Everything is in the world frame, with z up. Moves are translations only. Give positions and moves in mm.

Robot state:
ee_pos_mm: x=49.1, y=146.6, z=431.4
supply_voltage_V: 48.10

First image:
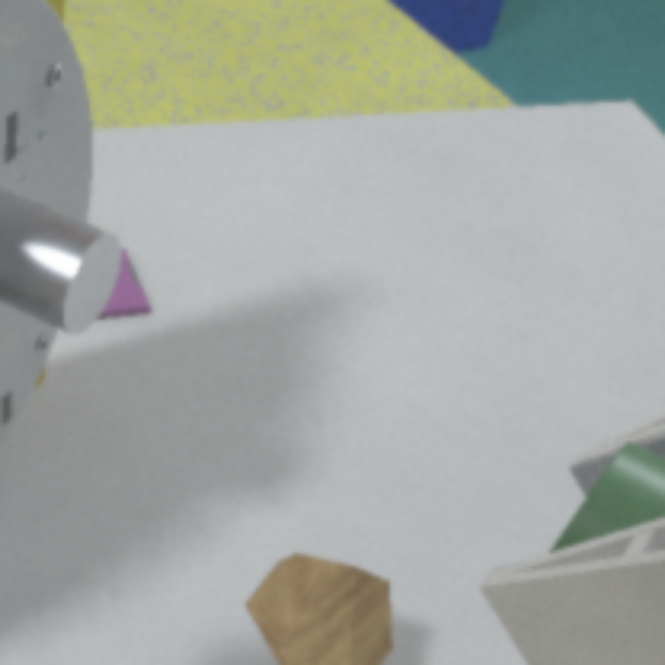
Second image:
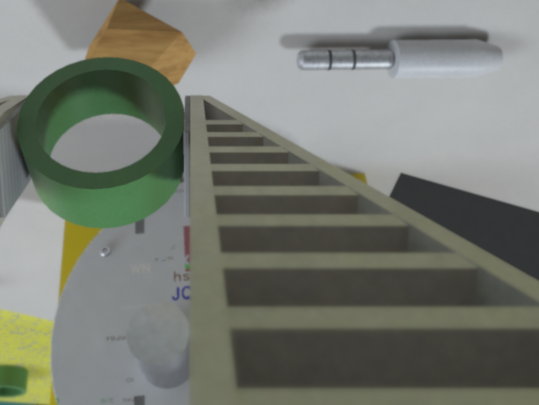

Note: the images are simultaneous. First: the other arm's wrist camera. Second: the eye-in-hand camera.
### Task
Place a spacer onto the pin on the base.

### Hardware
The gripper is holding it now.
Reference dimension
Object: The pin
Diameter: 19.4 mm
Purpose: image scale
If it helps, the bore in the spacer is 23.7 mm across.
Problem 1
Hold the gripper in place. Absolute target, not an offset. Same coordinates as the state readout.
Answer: x=49.1, y=146.6, z=431.4
